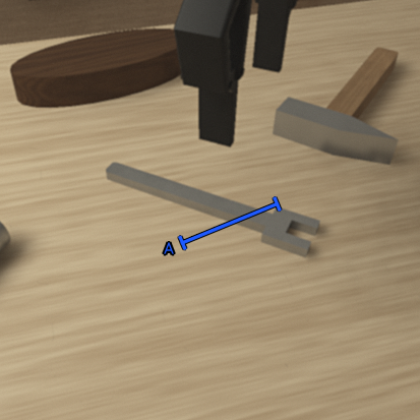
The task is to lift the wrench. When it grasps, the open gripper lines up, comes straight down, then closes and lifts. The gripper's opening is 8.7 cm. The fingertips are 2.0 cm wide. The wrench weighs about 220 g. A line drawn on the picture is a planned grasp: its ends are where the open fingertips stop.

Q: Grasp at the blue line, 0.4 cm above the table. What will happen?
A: It's held firmly, and lifts cleanly.
